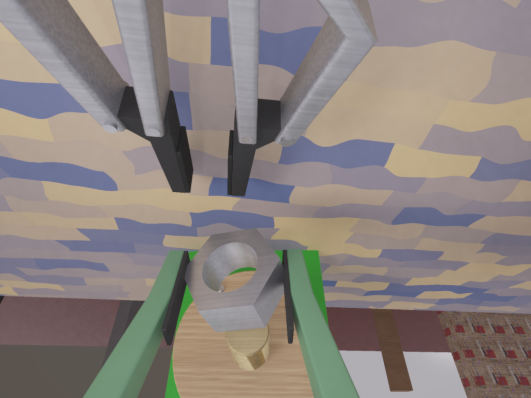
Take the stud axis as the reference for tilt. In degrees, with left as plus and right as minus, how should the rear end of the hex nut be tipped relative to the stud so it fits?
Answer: -11.4°

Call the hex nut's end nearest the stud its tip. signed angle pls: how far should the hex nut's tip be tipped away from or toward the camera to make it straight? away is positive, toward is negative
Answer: +11.1°

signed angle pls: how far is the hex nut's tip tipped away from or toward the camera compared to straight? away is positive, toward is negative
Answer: -11.1°

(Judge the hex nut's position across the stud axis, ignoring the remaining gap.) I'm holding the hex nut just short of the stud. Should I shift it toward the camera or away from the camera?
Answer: I should shift it toward the camera.

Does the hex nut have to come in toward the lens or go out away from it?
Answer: in

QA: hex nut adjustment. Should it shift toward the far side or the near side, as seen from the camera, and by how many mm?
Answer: Near side, 11.6 mm
